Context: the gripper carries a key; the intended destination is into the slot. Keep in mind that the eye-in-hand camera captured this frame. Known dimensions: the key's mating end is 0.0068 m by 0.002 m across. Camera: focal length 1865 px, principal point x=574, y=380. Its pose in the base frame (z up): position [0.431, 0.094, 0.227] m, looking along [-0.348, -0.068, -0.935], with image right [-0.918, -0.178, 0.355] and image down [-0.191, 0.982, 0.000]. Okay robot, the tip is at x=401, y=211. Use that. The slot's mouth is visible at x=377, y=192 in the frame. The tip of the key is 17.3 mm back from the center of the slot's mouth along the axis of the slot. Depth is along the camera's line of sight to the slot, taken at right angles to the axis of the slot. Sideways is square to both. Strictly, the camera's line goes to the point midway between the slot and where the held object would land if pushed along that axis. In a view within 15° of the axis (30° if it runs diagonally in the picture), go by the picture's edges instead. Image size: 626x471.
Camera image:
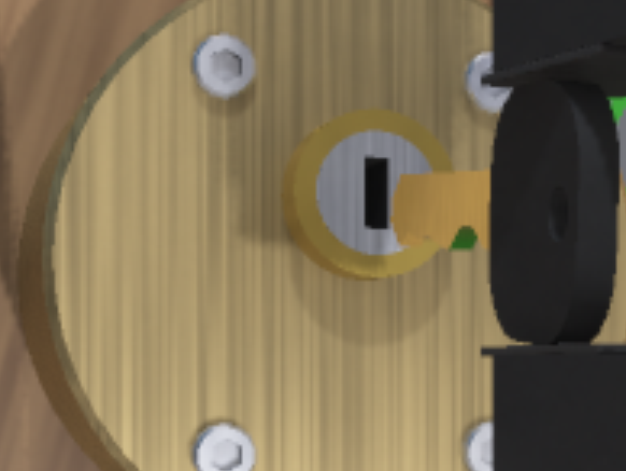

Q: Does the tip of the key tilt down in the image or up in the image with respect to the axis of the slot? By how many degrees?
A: 5 degrees up

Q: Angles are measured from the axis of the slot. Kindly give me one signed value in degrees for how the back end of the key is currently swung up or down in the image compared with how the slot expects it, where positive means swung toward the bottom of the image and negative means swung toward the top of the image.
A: +5°

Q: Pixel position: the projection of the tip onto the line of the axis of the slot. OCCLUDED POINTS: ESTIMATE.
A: x=424, y=175

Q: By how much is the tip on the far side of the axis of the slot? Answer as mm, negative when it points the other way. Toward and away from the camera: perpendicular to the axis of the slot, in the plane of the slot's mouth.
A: -3.2

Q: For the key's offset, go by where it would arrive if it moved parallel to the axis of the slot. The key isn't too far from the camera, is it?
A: No, it isn't.

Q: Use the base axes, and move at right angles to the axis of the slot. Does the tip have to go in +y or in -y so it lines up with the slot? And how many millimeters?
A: 3.8 mm -y

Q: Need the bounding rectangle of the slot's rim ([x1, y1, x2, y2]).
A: [365, 156, 389, 228]

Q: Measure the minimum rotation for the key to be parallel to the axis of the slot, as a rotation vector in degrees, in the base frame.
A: [5, 1, 0]

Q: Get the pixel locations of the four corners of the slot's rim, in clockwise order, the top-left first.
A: x=365, y=156, x=389, y=158, x=389, y=228, x=365, y=228

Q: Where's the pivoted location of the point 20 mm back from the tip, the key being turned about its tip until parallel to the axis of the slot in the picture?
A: x=465, y=191

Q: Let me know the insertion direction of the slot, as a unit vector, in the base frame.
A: [0.00, 0.00, -1.00]

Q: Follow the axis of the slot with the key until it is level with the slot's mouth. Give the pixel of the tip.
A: x=356, y=226

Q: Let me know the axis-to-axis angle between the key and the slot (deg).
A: 5

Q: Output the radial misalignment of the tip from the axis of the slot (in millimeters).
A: 4.1
